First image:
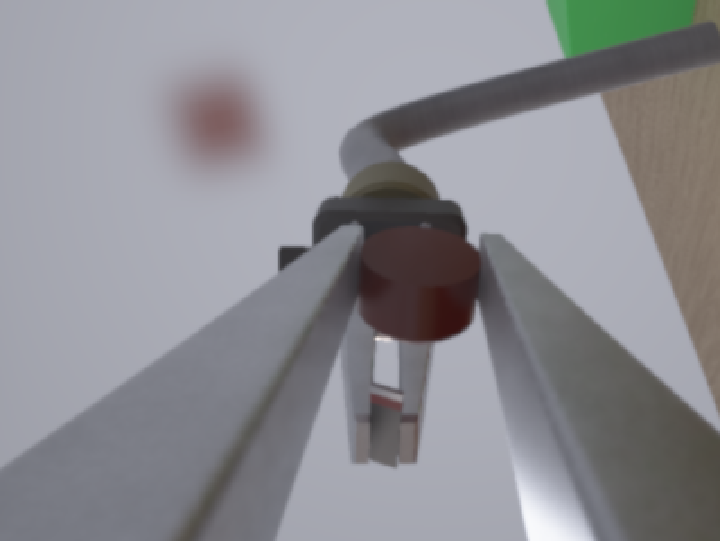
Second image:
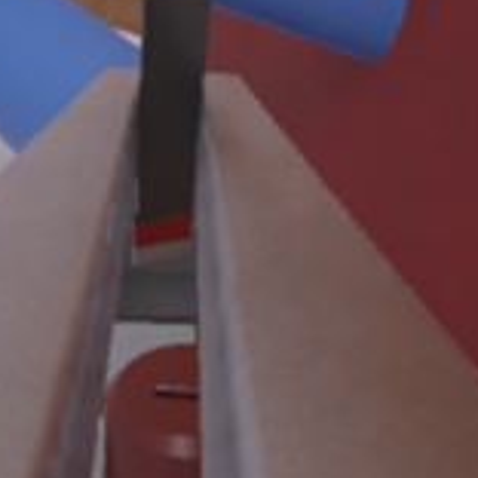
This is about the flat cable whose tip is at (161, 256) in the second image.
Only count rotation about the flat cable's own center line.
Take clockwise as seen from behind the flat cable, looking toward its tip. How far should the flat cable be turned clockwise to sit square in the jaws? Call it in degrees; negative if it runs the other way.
17
